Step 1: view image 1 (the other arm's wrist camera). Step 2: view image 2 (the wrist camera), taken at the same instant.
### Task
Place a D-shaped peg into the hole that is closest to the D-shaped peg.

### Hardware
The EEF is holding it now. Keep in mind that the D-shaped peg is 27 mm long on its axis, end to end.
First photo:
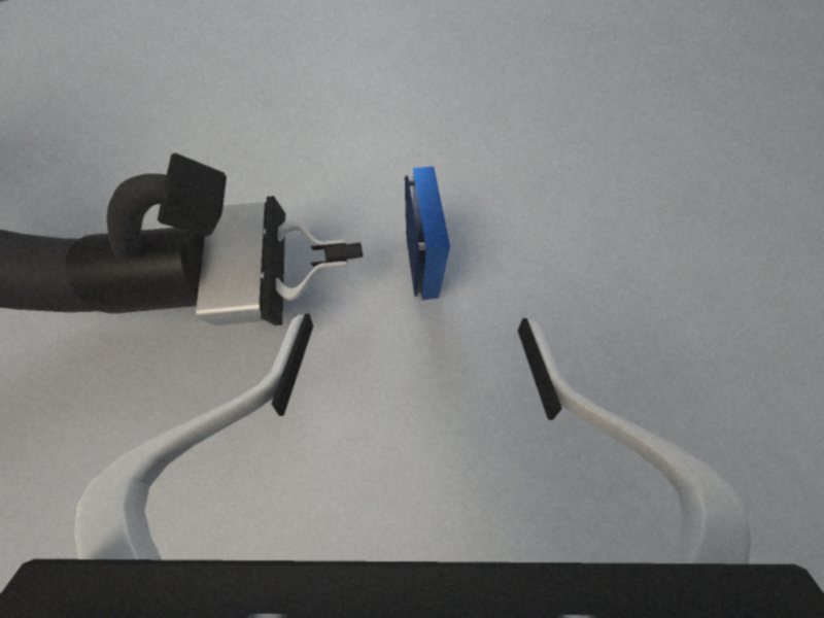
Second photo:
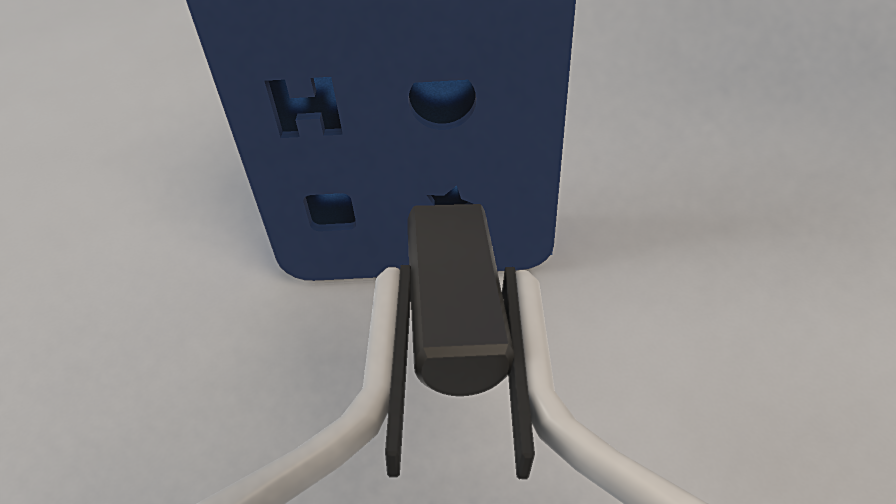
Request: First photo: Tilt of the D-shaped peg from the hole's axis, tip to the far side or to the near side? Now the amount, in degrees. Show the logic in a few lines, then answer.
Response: If it were straight, the D-shaped peg would be seen about 95° from end-on
It's seen about 92° from end-on
Its rear end leans 95 - 92 = 3° to the near side, so its tip points to the far side
Final answer: far side, 3°
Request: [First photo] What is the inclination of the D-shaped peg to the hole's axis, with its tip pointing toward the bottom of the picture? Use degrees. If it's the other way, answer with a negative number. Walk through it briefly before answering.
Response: Tip at (362, 249)
20 mm back along its center line: (334, 253)
If it were straight, that would be at (334, 252)
The difference has a component of 1.0 px toward the bottom of the picture
At about 1.4 px/mm, that's 1.0 / 1.4 = 0.7 mm
Its rear end leans asin(0.7 / 20) = 2° that way, so its tip points toward the top of the picture
Final answer: -2
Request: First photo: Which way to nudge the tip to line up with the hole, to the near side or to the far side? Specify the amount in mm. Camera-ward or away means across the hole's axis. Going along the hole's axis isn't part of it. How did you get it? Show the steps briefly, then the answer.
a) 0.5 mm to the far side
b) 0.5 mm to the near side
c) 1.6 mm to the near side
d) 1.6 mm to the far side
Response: The first photo: tip at (362, 249), hole at (411, 245)
The second photo: tip at (446, 219), hole at (442, 100)
Let g be the gap along the axis, d the offset away from the first photo's camera, and s the offset downward in the first photo
s ≈ -0.7 mm
In the first photo it looks 36.6 mm out along the axis: 1.0 g + 0.07 d = 36.6
In the second photo it looks 16.5 mm out along the axis: 0.49 g + 0.74 d + 0.46 s = 16.5
Solving: g = 36.7 mm, d = -1.6 mm
Final answer: d
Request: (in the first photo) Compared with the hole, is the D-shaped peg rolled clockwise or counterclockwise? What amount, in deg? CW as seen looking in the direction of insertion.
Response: clockwise, 5°
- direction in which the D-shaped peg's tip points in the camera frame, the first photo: [0.98, -0.16, 0.10]
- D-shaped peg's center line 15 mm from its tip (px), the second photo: (455, 294)
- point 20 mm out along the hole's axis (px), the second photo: (443, 161)
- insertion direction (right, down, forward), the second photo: [-0.02, -0.69, 0.73]
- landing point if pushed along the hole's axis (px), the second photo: (443, 92)
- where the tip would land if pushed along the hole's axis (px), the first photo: (411, 244)
